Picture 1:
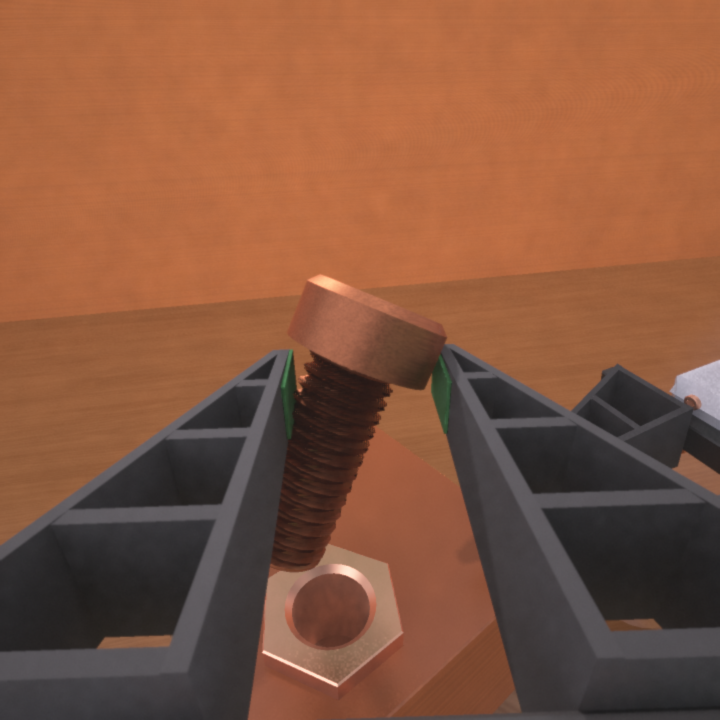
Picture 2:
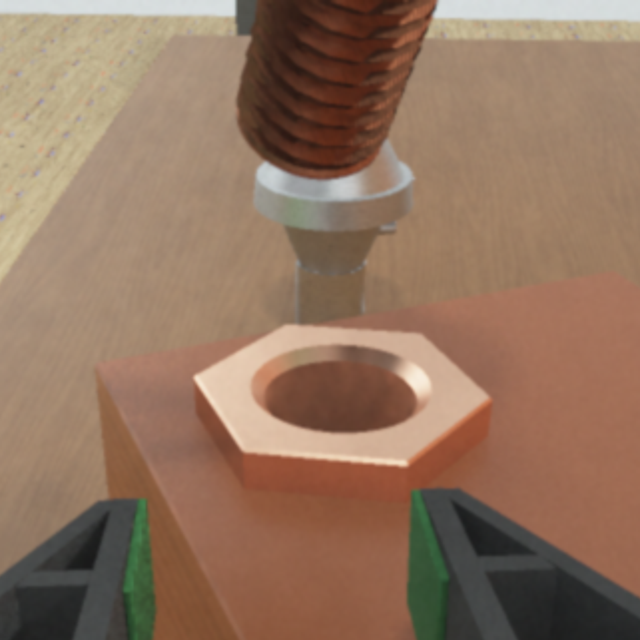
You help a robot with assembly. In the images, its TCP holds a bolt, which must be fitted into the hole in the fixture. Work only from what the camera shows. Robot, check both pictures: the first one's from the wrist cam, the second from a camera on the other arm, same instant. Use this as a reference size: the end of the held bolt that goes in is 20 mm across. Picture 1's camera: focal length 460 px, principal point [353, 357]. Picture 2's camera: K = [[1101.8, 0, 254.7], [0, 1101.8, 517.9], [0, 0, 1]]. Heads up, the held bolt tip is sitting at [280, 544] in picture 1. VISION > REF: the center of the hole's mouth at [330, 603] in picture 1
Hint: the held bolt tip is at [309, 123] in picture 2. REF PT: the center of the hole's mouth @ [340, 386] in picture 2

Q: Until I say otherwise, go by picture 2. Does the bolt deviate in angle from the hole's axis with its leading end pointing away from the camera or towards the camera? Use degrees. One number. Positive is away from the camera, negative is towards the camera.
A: 28
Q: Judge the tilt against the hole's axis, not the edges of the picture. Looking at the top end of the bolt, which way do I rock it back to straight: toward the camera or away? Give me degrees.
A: Away from the camera, 28°
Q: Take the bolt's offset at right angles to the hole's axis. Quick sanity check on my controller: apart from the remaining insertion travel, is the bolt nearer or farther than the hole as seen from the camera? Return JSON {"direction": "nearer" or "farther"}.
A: {"direction": "farther"}
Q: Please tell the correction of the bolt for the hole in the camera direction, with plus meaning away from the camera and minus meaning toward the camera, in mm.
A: -11 mm
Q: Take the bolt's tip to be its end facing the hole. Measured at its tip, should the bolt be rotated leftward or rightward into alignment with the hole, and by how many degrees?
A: Rightward, 12°
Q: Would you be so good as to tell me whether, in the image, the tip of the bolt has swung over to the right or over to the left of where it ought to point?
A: It has swung 12° over to the left.
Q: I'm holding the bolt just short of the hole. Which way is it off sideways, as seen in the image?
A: Left.
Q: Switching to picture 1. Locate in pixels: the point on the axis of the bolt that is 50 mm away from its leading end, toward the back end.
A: [365, 336]
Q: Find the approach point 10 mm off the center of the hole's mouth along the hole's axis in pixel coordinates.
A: [328, 578]
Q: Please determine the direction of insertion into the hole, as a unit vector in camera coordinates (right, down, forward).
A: [0.03, 0.88, 0.47]
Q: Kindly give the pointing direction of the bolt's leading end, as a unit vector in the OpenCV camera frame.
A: [-0.38, 0.92, 0.13]
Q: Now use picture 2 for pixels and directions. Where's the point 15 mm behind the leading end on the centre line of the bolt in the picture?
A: [338, 27]
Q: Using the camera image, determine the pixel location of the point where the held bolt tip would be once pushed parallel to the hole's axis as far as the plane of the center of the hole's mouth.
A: [305, 348]
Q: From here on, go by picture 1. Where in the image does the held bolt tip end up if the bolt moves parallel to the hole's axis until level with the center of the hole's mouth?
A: [293, 631]
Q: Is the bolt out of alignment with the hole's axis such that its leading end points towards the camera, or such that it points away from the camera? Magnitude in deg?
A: Towards, 15°
